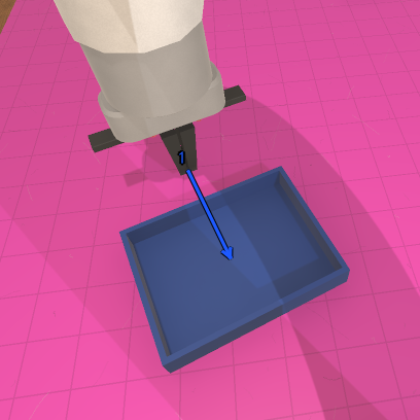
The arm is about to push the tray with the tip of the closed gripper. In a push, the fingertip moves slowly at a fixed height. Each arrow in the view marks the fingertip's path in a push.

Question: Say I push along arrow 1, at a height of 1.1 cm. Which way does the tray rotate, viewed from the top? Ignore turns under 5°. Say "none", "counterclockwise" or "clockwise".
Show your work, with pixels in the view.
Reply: The push goes from (188, 171) to (230, 257).
In the view, it goes mostly down.
The center of mass is at (233, 259).
The push's line passes through the center of mass.
Pushing down, through the center of mass, slides it with almost no turn.
Answer: none
